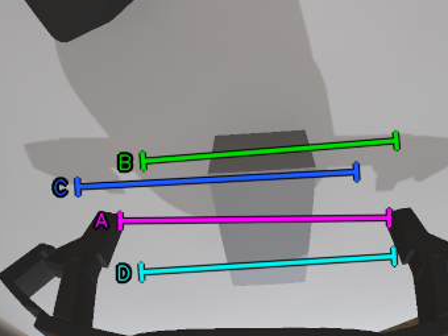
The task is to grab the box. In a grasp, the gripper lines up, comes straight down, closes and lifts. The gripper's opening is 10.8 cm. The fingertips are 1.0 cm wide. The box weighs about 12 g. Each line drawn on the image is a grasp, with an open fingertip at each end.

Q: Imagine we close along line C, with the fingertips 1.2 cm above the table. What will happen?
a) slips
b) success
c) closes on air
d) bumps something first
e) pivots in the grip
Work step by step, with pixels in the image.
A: Open fingertips: (77, 186) and (356, 171)
Way in: clear.
The fingers overlap it by 1.0 cm from their tips.
Width at the pads: 3.5 cm
Once gripped, the pads press on it about 15° from head-on.
Weight: about 12 g
Center of mass: (265, 219), 2.1 cm horizontally from the middle of where it's gripped
The pads can hold that.
Answer: b
